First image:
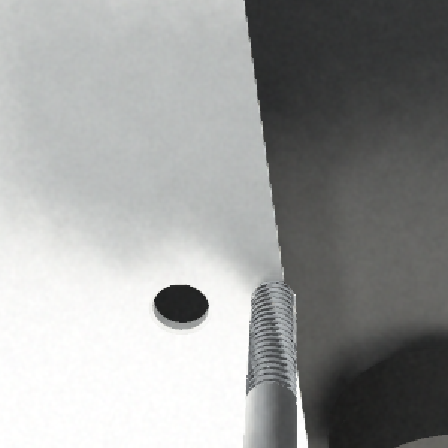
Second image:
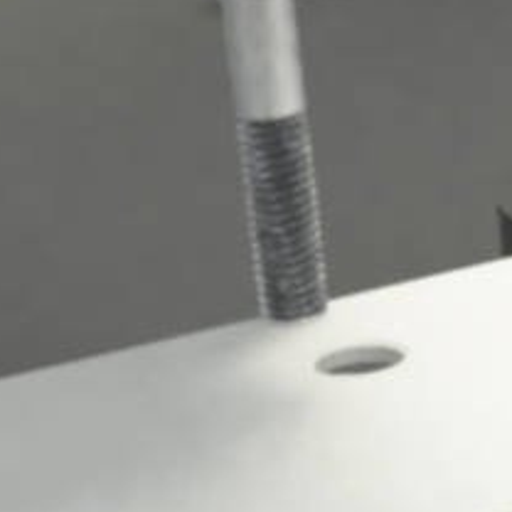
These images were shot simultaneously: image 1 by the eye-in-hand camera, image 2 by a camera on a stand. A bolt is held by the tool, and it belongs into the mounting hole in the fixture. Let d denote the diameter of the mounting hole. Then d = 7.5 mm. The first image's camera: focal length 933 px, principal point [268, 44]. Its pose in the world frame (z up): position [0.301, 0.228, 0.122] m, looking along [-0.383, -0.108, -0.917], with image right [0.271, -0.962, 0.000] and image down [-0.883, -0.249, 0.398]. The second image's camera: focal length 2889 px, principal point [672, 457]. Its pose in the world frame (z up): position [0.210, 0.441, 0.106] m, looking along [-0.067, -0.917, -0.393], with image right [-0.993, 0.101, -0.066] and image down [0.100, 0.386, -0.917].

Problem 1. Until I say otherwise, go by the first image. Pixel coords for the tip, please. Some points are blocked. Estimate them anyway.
[273, 297]
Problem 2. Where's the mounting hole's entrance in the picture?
[180, 309]
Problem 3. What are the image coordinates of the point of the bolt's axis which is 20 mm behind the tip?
[271, 412]
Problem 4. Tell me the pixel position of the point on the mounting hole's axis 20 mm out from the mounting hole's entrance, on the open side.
[165, 425]
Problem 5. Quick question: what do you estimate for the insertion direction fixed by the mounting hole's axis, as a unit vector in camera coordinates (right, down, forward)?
[0.00, -0.40, 0.92]
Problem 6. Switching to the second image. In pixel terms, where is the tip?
[295, 314]
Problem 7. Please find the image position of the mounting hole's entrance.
[358, 356]
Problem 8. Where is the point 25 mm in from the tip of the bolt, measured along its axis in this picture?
[260, 30]
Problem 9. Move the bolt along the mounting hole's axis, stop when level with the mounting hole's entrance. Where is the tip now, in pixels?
[295, 316]
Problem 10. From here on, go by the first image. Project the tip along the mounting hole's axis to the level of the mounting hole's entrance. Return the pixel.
[273, 296]
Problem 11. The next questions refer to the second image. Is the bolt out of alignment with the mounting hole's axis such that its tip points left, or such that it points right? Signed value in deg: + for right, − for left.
0
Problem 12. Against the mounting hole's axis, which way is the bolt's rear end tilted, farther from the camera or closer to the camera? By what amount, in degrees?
closer, 1°
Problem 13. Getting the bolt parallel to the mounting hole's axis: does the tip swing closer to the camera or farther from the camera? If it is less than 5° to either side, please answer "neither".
neither
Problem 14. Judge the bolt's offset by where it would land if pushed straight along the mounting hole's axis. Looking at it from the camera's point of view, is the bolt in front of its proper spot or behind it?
behind
